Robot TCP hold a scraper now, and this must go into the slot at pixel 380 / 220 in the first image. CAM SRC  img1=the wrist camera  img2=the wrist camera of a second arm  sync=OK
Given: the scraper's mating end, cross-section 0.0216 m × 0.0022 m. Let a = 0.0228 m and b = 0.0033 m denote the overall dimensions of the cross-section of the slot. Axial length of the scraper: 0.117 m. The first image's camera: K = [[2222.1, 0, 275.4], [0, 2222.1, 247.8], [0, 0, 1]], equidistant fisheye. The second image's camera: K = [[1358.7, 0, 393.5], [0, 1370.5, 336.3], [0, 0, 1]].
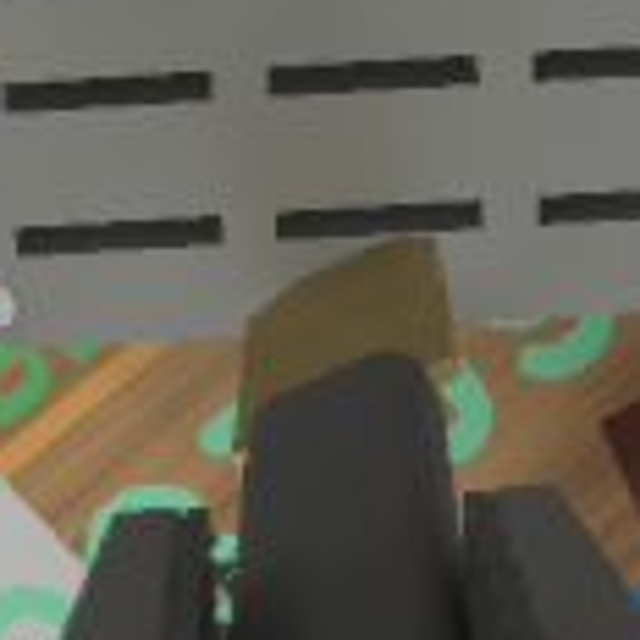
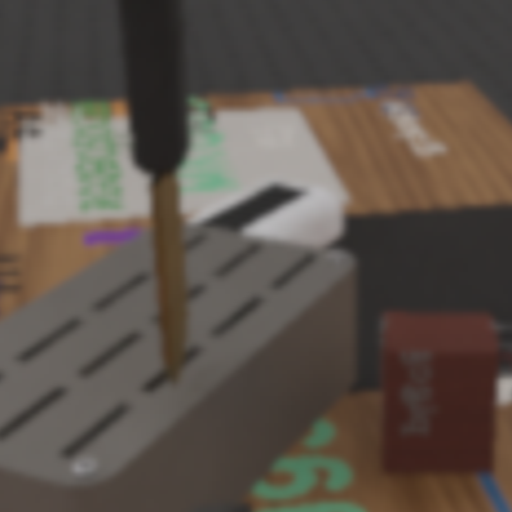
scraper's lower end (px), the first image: (343, 264)
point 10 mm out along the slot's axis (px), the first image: (385, 244)
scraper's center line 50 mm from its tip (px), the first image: (345, 429)
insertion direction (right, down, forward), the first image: [-0.01, -0.27, 0.96]
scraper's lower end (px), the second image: (178, 371)
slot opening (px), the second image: (173, 368)
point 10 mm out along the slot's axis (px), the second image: (170, 326)
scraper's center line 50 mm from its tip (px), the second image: (162, 148)
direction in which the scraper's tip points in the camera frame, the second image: [-0.01, 0.88, 0.48]
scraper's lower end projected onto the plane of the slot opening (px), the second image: (179, 380)
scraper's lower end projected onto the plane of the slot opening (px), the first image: (342, 259)
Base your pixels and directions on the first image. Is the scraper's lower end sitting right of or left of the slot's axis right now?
left
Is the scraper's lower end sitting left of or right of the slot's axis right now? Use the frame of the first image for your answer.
left
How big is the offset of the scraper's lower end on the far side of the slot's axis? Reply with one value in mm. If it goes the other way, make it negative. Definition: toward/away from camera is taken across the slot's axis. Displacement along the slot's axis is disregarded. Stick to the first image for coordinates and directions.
+3.5
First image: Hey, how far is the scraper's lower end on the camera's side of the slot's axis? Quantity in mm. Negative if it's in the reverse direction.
-3.5
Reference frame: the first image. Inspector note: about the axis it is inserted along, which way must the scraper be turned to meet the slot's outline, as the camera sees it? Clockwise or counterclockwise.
clockwise
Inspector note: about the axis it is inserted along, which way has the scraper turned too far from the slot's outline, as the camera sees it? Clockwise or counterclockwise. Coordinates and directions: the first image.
counterclockwise
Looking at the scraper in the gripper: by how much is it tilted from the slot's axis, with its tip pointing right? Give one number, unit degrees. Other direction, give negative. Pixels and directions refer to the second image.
+1
